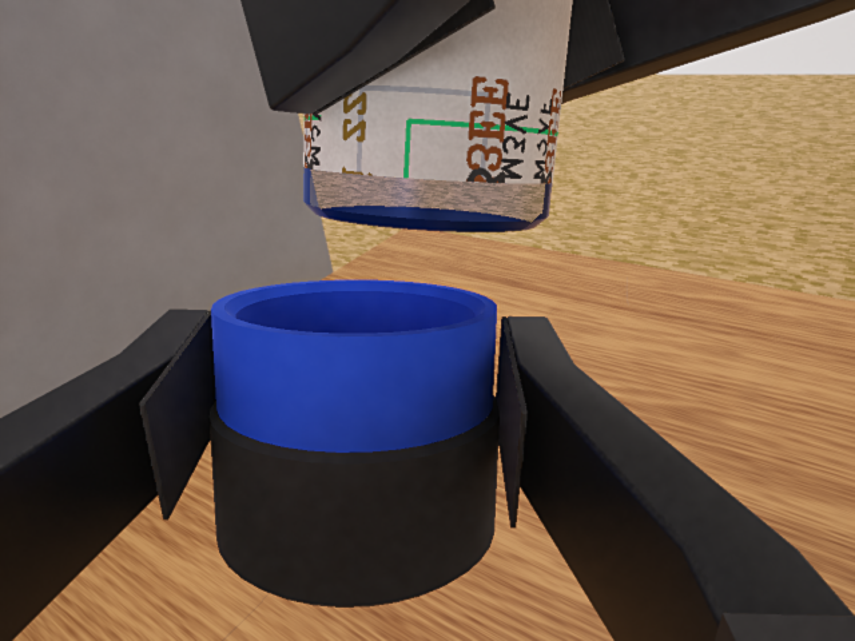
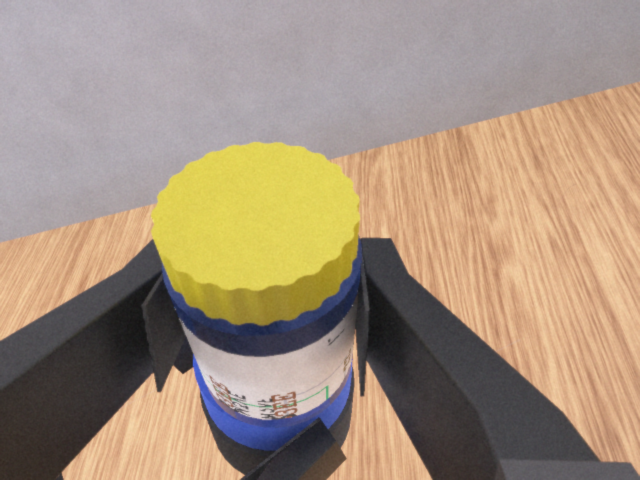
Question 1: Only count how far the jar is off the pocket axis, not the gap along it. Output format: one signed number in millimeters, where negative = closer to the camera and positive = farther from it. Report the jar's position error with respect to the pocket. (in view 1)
-5.9
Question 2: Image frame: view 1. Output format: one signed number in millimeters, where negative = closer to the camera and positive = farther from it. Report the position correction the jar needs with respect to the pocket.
5.9
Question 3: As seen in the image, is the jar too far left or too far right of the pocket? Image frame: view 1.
Too far right
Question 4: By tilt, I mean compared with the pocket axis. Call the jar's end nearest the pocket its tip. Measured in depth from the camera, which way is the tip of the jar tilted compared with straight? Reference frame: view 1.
Away from the camera
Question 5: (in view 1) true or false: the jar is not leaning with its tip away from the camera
false
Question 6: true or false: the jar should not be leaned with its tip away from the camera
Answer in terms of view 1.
true
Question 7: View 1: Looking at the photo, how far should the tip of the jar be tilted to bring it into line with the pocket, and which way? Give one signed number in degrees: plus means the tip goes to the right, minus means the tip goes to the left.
2°
